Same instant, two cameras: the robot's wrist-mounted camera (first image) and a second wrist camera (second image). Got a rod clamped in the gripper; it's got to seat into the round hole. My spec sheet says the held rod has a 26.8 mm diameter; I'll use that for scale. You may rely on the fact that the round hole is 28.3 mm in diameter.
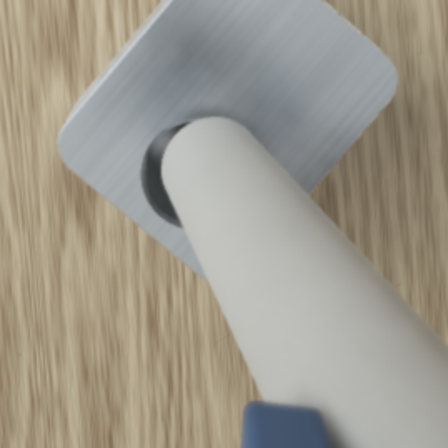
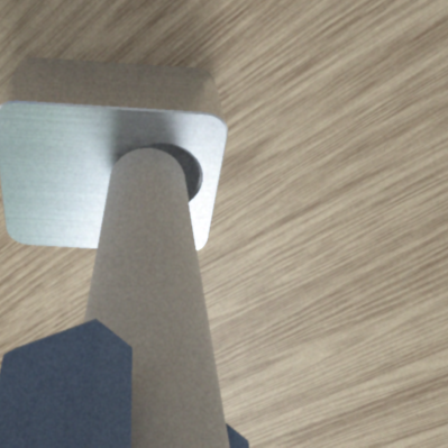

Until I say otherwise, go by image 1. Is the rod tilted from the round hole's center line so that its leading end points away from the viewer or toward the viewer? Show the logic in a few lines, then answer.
Leading end at [211, 165]
50 mm back along its center line: [282, 271]
If it were straight, that would be at [237, 243]
The difference has a component of 42.6 px away from the viewer
At about 5.2 px/mm, that's 42.6 / 5.2 = 8.2 mm
Its back end leans asin(8.2 / 50) = 9° that way, so its leading end points toward the viewer
Answer: toward
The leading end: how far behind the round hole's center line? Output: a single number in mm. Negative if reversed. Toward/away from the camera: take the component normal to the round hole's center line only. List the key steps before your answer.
Image 1: leading end at [211, 165], round hole at [197, 174]
Image 2: leading end at [147, 183], round hole at [160, 179]
Let g be the gap along the axis, d the offset away from image 1's camera, and s the offset to the right in image 1
s ≈ 4.2 mm
In image 1 it looks -1.2 mm out along the axis: 0.3 g + 0.95 d - 0.04 s = -1.2
In image 2 it looks 1.5 mm out along the axis: 0.59 g - 0.62 d - 0.53 s = 1.5
Solving: g = 3.9 mm, d = -2.3 mm
Answer: -2.3
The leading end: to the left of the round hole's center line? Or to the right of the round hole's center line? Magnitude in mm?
right, 4.2 mm
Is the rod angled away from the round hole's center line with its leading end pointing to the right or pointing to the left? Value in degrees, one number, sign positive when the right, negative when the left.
-8
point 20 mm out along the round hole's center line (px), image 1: [203, 199]
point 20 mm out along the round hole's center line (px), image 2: [162, 214]
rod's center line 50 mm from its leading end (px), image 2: [146, 262]
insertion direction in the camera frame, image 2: [0.00, -0.58, 0.81]
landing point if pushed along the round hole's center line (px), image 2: [147, 177]
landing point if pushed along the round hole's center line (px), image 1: [209, 161]
